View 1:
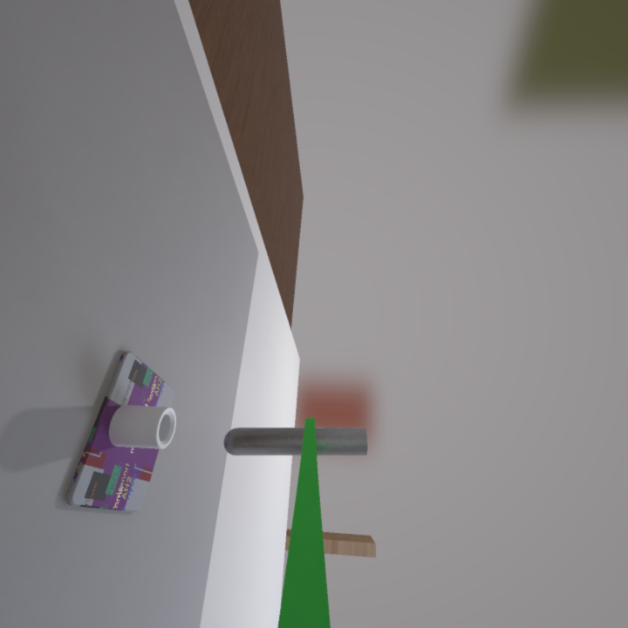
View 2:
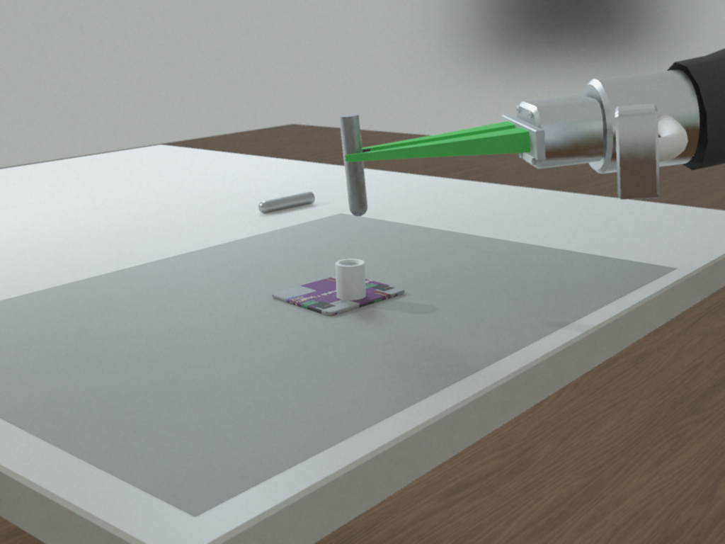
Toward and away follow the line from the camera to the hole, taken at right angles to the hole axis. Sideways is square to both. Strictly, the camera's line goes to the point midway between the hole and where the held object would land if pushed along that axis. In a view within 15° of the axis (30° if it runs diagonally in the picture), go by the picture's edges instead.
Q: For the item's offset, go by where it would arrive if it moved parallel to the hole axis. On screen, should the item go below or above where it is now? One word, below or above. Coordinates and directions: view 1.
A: above

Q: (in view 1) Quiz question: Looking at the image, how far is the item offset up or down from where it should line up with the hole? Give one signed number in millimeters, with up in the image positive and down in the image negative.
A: -5.2 mm

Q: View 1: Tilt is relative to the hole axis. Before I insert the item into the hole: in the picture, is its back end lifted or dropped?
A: Lifted

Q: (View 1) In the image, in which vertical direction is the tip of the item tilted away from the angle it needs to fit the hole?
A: Down

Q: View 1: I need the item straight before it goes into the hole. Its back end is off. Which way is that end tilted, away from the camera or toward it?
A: Away from the camera.

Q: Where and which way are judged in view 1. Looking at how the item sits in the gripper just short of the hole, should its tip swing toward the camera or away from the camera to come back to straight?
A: Its tip should swing 3.1° away from the camera.

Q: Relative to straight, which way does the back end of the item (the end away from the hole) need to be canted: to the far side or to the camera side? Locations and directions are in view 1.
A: Camera side

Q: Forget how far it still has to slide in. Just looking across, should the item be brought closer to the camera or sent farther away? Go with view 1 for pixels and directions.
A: farther away

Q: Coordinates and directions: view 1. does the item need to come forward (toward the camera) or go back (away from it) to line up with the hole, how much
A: back, 5.4 mm

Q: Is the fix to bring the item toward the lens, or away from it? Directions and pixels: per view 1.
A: Away from the lens, 5.4 mm.
